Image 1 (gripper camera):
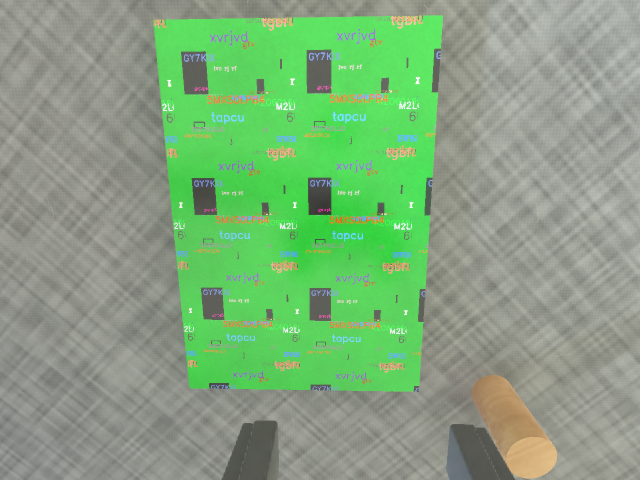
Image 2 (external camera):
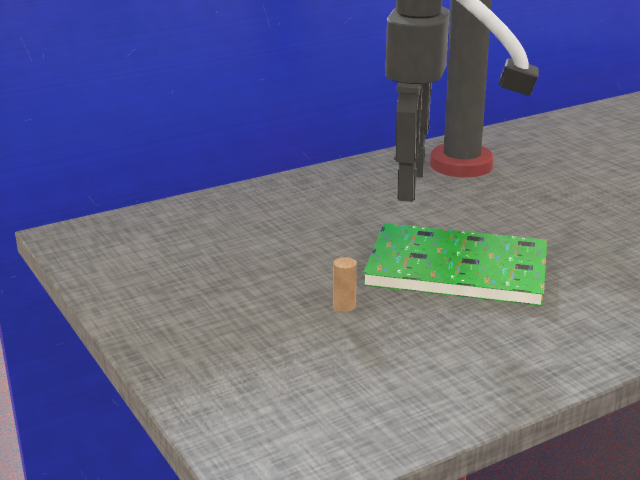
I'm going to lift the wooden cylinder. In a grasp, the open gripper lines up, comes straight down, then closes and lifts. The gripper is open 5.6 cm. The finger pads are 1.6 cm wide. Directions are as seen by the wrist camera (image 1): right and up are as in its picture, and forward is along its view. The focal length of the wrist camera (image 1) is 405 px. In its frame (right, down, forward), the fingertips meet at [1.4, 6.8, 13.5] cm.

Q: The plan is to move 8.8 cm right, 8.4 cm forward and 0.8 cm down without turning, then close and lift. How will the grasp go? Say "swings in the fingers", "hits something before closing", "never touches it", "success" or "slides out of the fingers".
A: never touches it

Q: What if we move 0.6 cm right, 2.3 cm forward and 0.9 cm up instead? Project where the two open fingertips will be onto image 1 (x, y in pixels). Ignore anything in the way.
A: [300, 391] and [444, 393]

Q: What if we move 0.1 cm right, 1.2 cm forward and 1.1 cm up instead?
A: [283, 398] and [438, 401]

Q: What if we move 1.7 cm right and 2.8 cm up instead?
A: [329, 359] and [499, 361]

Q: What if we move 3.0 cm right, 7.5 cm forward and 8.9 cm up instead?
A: [350, 200] and [459, 200]
